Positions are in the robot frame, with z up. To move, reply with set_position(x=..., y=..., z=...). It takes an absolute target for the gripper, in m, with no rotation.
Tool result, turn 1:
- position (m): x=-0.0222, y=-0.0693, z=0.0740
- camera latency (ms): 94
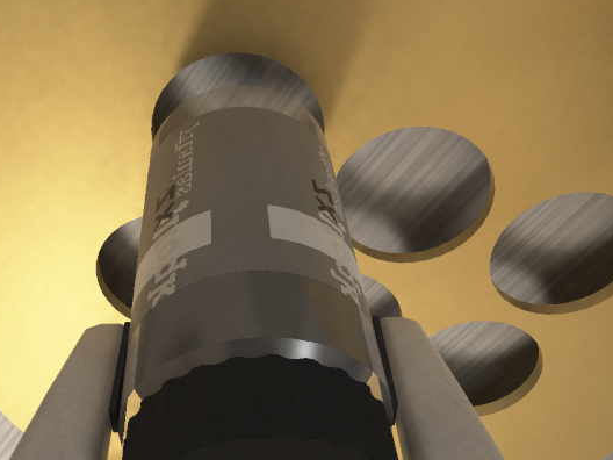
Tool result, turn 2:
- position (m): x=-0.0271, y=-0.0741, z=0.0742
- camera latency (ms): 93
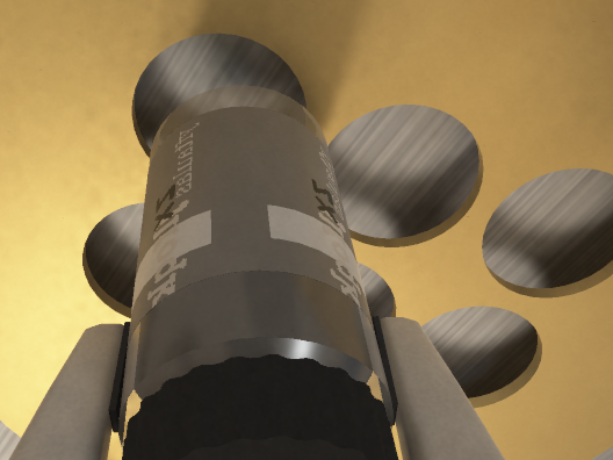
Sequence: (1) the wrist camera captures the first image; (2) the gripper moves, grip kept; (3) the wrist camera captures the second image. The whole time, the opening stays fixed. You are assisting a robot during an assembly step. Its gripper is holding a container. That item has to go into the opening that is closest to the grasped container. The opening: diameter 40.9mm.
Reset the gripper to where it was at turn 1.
set_position(x=-0.0222, y=-0.0693, z=0.0740)
